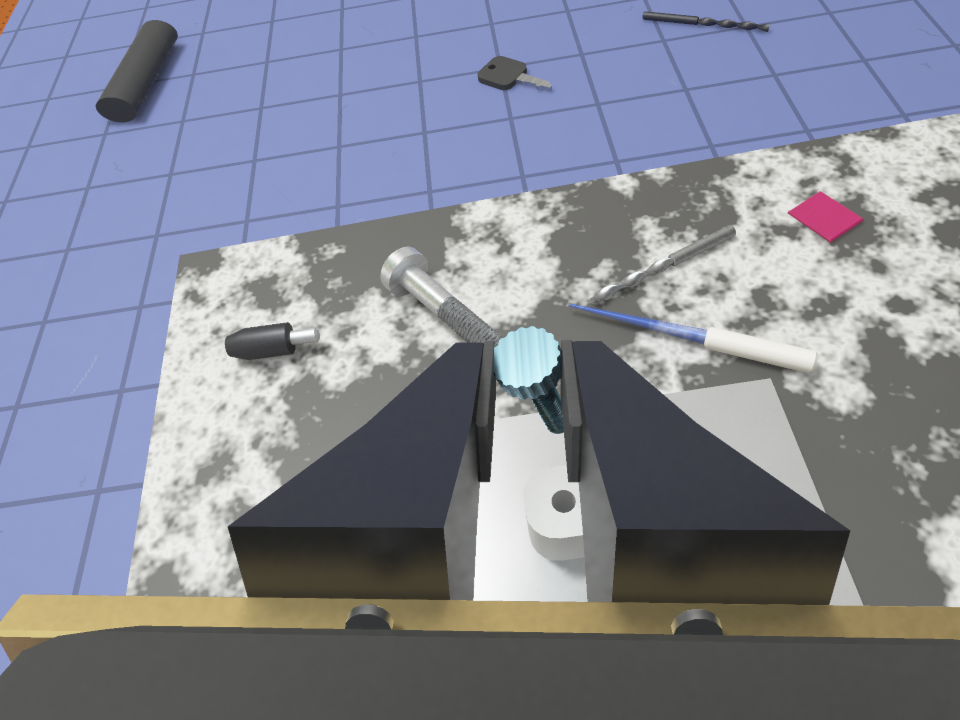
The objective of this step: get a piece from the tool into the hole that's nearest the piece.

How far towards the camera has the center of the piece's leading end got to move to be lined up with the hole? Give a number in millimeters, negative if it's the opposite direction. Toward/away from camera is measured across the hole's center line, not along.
1.8

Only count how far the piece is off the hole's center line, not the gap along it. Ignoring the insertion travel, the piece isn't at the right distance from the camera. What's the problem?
It's too far from the camera.

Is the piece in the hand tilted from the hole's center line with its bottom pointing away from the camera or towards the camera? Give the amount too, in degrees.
1 degree away

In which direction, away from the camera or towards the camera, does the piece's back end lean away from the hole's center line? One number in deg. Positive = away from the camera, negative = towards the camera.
-1

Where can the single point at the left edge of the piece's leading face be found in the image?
(546, 424)

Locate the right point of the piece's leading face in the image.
(571, 421)

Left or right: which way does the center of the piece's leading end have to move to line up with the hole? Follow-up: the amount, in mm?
0.2 mm right

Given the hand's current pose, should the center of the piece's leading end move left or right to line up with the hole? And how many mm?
0.2 mm right

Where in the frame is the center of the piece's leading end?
(558, 423)

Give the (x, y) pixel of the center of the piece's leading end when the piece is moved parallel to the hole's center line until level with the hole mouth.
(562, 495)

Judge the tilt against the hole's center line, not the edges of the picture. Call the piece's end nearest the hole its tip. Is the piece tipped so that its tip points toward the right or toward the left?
Its tip points toward the right.

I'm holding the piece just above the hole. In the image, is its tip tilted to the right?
Yes

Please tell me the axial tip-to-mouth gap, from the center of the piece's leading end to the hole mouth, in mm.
41.5

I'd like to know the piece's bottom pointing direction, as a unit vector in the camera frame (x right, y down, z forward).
[0.32, 0.52, 0.79]

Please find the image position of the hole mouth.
(563, 501)

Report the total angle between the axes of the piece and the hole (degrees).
12
